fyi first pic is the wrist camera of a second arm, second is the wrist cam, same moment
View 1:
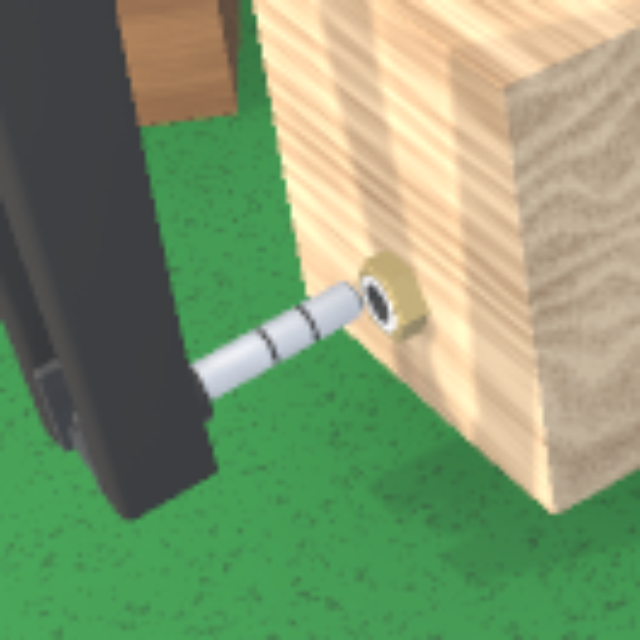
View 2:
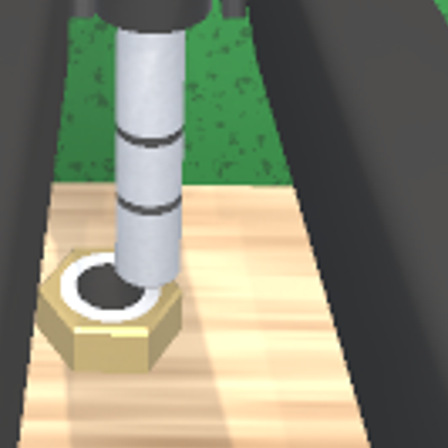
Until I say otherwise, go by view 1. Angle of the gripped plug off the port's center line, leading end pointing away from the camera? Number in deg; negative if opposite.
-1
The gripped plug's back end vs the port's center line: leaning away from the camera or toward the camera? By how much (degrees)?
Away, 1 degree
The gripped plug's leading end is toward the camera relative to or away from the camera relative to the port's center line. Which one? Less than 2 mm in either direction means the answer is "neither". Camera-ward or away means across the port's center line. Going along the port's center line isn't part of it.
Away
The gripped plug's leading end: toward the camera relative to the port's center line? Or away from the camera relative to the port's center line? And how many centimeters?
Away, 0.25 cm
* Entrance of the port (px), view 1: (378, 303)
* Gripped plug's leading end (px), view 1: (355, 296)
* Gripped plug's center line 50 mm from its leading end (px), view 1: (82, 449)
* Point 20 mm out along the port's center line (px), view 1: (269, 357)
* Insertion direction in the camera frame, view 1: [0.77, -0.37, 0.51]
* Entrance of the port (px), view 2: (110, 286)
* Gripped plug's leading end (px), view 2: (147, 274)
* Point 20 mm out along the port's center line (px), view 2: (115, 117)
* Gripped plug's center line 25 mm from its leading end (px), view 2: (150, 50)
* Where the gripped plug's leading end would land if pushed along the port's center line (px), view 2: (147, 290)
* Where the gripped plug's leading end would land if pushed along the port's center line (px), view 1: (365, 291)
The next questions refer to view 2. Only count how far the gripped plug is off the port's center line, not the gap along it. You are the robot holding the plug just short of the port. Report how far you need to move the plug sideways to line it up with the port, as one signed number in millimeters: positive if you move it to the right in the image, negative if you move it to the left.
-3.6 mm
